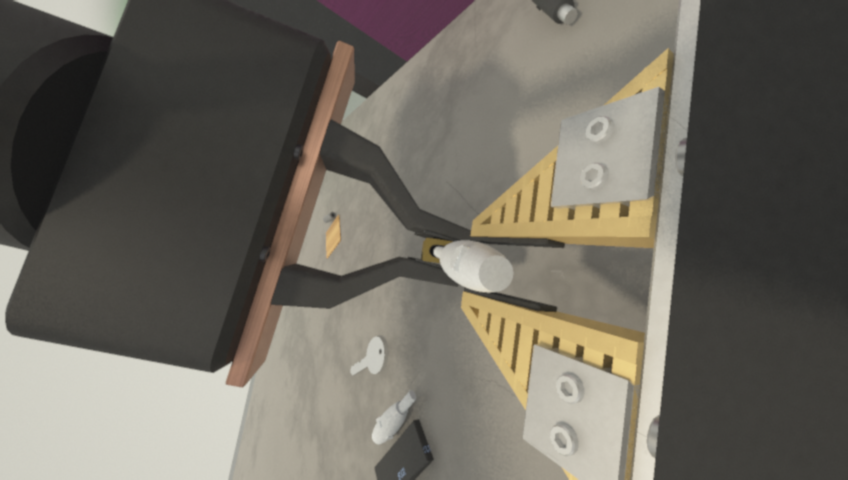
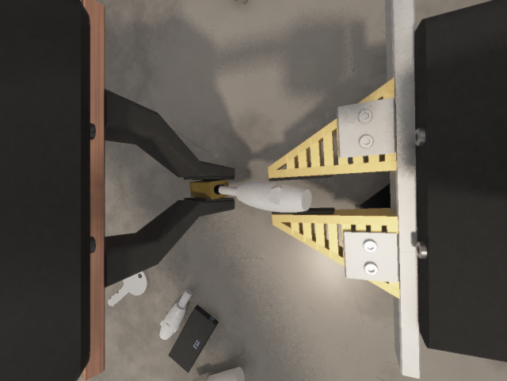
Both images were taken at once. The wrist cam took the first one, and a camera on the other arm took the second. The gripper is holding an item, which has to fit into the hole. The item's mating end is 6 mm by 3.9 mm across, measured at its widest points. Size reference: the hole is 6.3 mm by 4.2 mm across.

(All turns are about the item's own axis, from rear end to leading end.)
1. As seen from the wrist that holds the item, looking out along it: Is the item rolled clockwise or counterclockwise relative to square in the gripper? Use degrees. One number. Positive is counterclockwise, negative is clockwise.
-15.7
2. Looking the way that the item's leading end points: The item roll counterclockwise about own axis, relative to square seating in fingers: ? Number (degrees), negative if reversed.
-15.7
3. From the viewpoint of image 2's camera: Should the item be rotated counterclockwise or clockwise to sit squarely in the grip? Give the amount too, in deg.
15.7° counterclockwise
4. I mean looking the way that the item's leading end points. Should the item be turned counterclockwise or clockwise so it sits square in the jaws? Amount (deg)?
15.7° counterclockwise
